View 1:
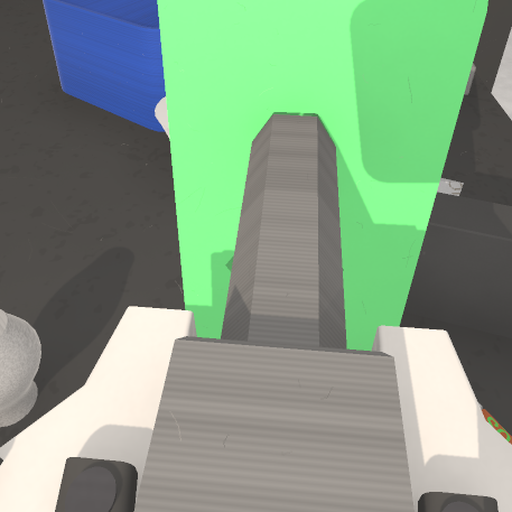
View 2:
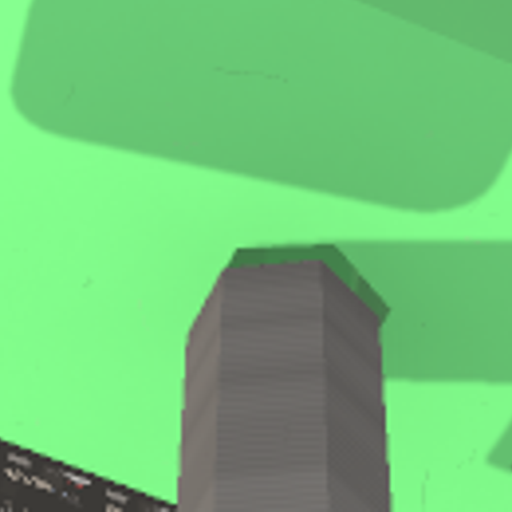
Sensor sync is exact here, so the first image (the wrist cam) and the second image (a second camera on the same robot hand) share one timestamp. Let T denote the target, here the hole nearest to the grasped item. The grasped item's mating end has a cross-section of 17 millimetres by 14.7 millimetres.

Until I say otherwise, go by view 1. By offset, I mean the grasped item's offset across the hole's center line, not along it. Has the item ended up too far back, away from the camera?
No
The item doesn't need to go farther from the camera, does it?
Yes, it does.
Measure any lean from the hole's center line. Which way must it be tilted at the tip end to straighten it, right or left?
left
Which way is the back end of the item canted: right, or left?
It's canted left.
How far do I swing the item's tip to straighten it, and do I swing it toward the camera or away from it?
4.4°, away from the camera
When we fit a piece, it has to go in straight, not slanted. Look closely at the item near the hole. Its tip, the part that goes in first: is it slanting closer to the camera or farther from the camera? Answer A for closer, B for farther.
A
